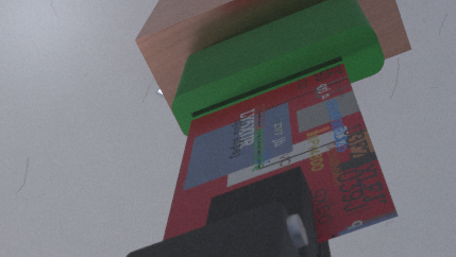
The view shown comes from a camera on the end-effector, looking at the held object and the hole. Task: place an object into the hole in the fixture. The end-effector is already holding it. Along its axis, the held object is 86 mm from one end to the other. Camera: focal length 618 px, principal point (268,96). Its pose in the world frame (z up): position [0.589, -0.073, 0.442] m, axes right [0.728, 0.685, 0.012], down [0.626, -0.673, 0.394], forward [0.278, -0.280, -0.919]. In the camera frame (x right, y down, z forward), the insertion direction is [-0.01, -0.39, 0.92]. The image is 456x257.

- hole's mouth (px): (265,87)
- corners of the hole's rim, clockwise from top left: (192,112), (339,56), (341,61), (194,116)
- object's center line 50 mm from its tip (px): (268,169)
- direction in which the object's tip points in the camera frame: [-0.01, -0.39, 0.92]
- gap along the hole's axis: 5 mm
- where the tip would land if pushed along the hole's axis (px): (266,87)

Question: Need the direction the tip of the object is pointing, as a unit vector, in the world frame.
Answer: [0.00, 0.00, -1.00]

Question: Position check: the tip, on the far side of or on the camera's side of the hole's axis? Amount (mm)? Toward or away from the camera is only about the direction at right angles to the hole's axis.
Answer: 0 mm

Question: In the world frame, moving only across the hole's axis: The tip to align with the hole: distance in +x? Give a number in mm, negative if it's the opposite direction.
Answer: 0

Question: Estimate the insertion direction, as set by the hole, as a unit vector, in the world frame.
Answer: [0.00, 0.00, -1.00]
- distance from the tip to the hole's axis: 0 mm
